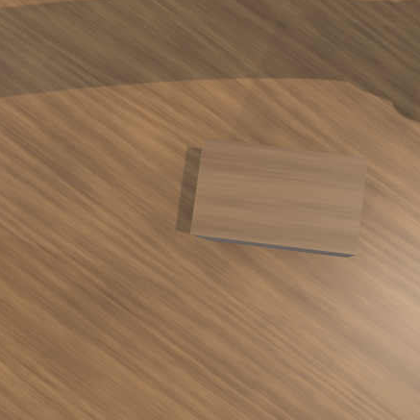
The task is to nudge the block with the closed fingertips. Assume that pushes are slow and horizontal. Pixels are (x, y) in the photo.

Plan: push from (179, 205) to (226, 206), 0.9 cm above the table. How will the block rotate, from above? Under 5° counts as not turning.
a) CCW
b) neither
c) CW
b
